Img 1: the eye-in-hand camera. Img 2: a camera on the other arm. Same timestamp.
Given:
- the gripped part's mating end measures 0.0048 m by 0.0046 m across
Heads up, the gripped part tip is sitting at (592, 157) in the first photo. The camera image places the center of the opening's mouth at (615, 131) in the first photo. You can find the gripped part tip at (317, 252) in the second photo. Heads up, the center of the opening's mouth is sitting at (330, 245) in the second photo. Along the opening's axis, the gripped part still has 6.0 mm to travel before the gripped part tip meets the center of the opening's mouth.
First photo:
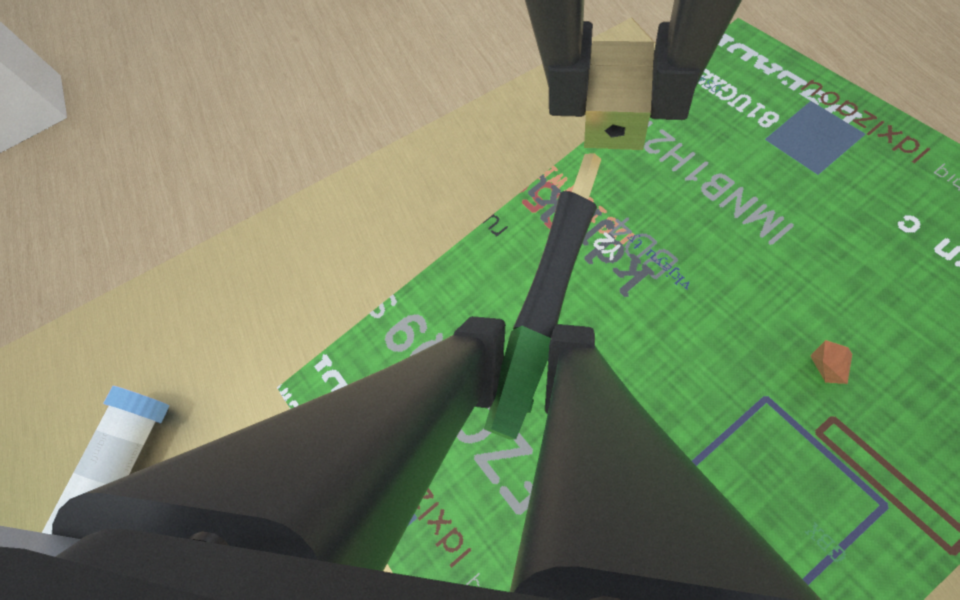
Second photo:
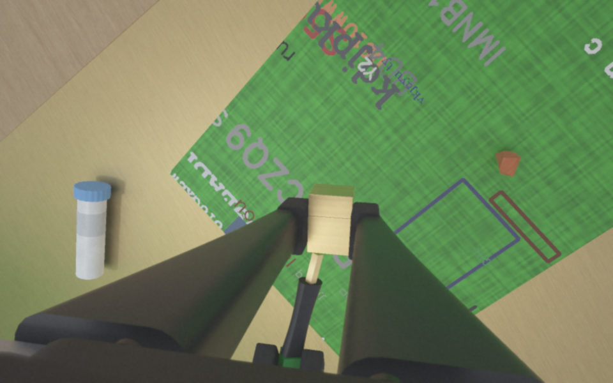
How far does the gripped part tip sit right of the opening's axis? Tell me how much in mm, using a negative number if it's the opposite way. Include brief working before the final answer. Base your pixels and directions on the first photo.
Tip at (592, 157), opening at (615, 131)
Gap along the axis ≈ 6.0 mm
Pushed straight in, it lands at (594, 140)
Its miss has a component of 20.5 px left
Scale that way ≈ 3.65 px/mm
Offset = 20.5 / 3.65 = 5.6 mm
So: -5.6

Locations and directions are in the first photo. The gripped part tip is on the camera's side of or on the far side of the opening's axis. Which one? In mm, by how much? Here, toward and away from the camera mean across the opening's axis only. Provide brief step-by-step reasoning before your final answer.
The first photo: tip at (592, 157), opening at (615, 131)
The second photo: tip at (317, 252), opening at (330, 245)
Let g be the gap along the axis, d the offset away from the first photo's camera, and s the offset to the right in the first photo
s ≈ -5.6 mm
In the first photo it looks 7.3 mm out along the axis: 0.8 g + 0.6 d + 0.01 s = 7.3
In the second photo it looks 3.5 mm out along the axis: 0.91 g - 0.41 d + 0.04 s = 3.5
Solving: g = 6.0 mm, d = 4.3 mm
So: far side, 4.3 mm

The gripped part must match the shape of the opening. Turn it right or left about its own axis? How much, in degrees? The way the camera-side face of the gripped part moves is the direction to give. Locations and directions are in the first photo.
left, 26 degrees

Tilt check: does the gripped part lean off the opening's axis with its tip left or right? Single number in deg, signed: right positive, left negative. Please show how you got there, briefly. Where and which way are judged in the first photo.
Tip at (592, 157)
50 mm back along its center line: (538, 319)
If it were straight, that would be at (577, 326)
The difference has a component of 40.2 px left
At about 3.99 px/mm, that's 40.2 / 3.99 = 10.1 mm
Its tail end leans asin(10.1 / 50) = 12° that way, so its tip points right
So: 12

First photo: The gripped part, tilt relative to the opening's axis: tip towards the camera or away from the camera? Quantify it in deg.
towards, 1 degree
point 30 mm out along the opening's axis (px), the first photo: (608, 227)
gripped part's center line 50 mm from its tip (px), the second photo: (293, 345)
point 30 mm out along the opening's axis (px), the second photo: (327, 308)
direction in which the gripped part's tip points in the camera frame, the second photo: [0.22, -0.92, -0.32]
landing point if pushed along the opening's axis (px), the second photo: (318, 240)
